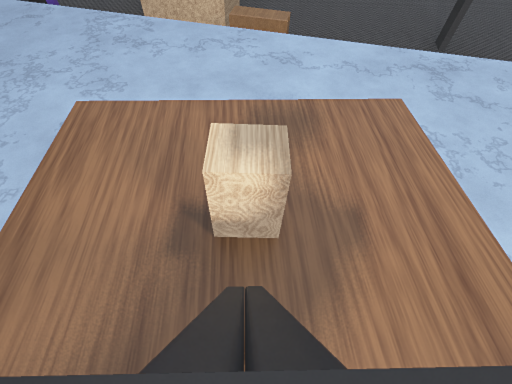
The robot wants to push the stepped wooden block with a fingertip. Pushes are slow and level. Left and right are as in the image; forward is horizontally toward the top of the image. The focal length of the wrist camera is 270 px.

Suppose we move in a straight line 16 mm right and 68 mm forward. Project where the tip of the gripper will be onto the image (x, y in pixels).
[276, 167]

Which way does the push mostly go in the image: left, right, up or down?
up

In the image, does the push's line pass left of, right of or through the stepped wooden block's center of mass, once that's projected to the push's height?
Right of it

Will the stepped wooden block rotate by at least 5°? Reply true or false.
true

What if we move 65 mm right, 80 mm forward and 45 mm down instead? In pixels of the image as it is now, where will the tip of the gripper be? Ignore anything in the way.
[337, 199]

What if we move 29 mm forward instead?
[246, 227]

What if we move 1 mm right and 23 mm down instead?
[246, 306]
